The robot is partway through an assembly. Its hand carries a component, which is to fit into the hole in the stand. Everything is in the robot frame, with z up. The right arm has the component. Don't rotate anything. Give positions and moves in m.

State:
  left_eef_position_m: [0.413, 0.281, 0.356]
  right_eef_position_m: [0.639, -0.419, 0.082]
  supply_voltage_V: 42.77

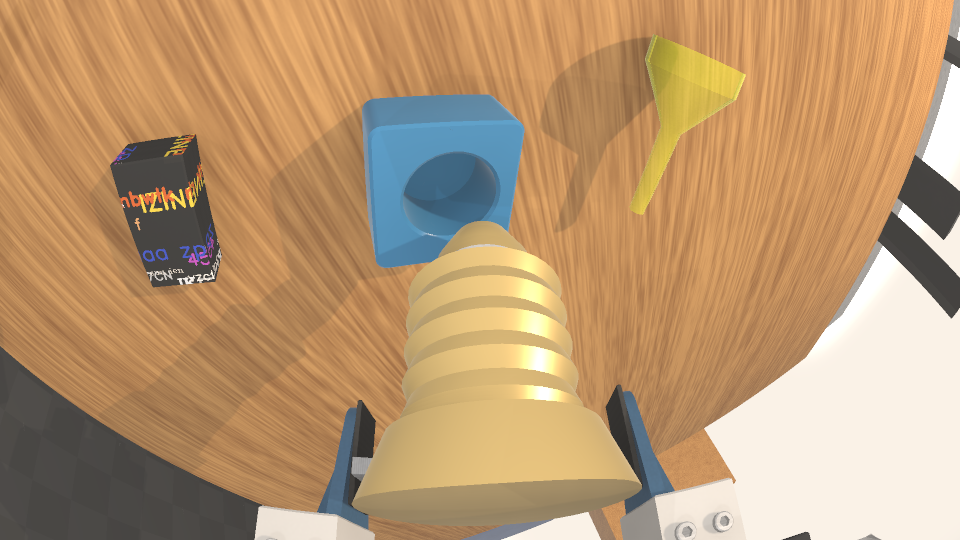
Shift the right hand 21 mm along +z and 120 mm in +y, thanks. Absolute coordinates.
[0.639, -0.299, 0.103]
